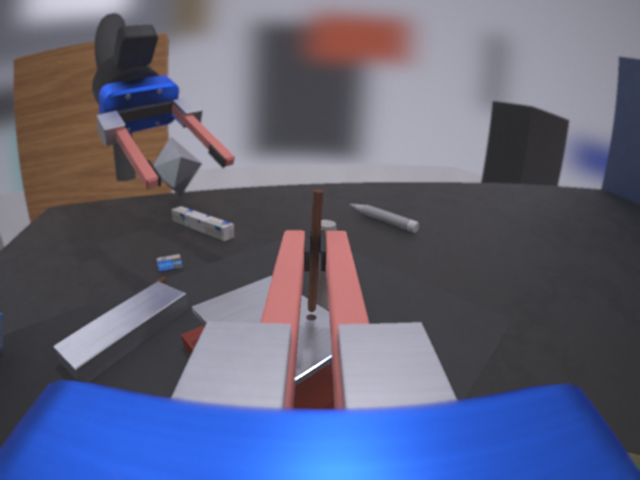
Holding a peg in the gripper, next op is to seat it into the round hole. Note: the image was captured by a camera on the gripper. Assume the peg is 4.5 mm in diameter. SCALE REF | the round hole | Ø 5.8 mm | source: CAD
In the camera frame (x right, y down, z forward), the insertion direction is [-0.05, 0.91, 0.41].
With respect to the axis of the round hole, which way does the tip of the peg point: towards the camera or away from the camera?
away
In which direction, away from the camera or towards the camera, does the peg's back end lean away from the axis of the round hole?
towards
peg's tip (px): (311, 311)
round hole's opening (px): (311, 317)
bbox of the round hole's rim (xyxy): [305, 314, 316, 320]
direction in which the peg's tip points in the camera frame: [-0.05, 0.90, 0.44]
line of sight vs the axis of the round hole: 53°
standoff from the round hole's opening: 4 mm
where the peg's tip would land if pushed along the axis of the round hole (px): (311, 317)
